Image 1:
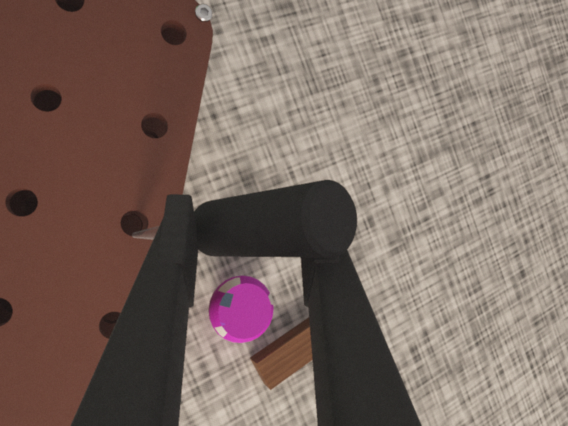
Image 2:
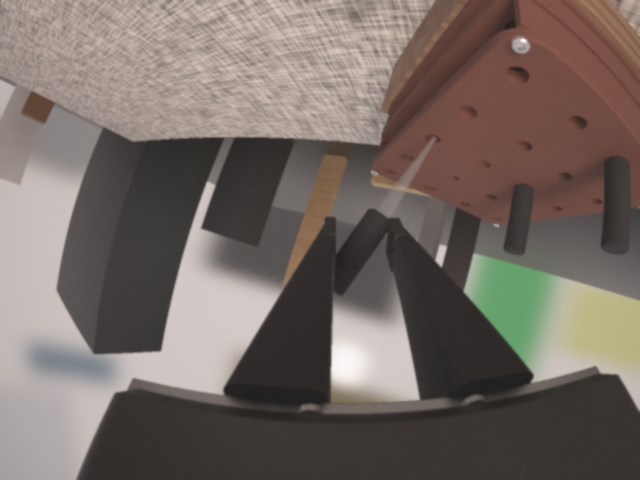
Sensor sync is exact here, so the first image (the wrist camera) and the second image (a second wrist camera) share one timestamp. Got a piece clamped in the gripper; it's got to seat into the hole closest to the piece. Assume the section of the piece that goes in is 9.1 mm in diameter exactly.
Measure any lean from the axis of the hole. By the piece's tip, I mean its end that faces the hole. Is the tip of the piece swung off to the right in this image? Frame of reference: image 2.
Yes.
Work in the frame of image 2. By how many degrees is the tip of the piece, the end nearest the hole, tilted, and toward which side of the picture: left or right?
18° to the right
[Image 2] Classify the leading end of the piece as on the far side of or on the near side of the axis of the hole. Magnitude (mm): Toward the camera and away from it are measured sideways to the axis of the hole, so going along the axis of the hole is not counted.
Near side, 4.2 mm
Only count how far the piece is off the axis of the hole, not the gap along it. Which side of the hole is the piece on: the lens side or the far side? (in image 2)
the lens side
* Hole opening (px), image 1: (134, 223)
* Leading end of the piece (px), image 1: (134, 235)
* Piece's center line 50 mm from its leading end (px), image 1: (204, 229)
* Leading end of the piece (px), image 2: (434, 137)
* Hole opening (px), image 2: (432, 138)
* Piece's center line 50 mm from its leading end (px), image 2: (385, 208)
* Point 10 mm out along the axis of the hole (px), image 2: (429, 153)
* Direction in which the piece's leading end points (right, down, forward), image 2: [0.58, -0.82, 0.02]
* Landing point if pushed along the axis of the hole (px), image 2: (435, 135)
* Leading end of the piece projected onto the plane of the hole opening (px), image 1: (134, 235)
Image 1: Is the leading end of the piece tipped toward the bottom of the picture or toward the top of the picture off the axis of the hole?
Down
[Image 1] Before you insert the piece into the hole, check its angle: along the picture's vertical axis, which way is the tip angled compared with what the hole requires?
Down
